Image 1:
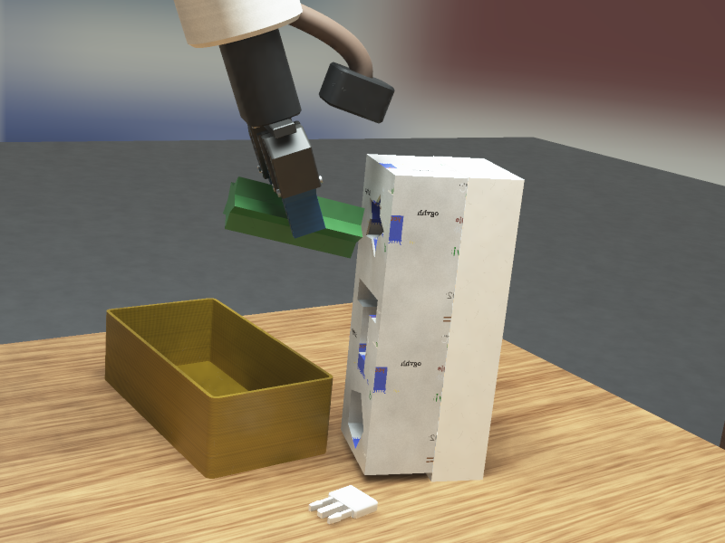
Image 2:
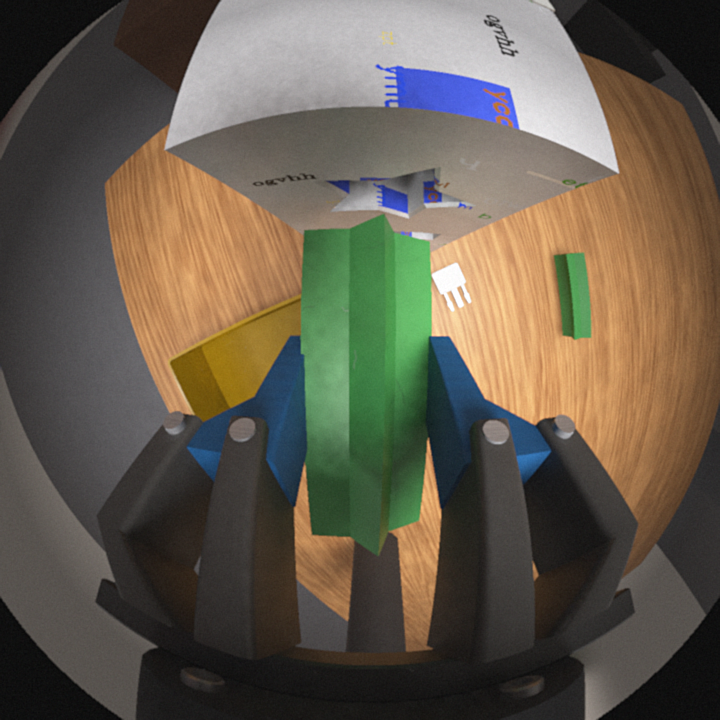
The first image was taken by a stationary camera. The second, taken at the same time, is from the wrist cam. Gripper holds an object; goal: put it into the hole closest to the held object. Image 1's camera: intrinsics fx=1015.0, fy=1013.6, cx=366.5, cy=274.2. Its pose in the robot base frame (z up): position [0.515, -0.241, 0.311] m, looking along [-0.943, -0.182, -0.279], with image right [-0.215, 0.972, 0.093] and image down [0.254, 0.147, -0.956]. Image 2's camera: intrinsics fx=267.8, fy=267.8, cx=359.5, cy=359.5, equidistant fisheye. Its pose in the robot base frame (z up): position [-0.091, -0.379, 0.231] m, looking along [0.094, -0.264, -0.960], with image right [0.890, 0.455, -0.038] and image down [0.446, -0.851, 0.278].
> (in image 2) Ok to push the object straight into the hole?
No. Swing the object's tail end 11.9 degrees farther from the camera, pivoting on its tip. Roll it 3.9 degrees clockwise, as seen from its tail end. Shift the object 7.3 mm right and 7.5 mm closer to the camera. Then push it straight in.
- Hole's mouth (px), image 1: [374, 223]
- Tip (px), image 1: [355, 231]
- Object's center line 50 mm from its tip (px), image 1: [280, 213]
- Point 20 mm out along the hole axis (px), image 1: [343, 222]
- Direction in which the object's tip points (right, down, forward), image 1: [0.92, 0.21, 0.32]
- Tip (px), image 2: [365, 241]
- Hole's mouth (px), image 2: [393, 198]
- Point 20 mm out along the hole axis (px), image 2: [393, 275]
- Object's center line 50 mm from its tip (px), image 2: [364, 425]
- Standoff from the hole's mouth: 10.1 mm
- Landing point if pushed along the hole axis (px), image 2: [365, 206]
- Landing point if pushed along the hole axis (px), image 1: [370, 232]
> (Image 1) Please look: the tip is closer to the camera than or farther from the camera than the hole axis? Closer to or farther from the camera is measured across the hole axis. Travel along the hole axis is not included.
Farther
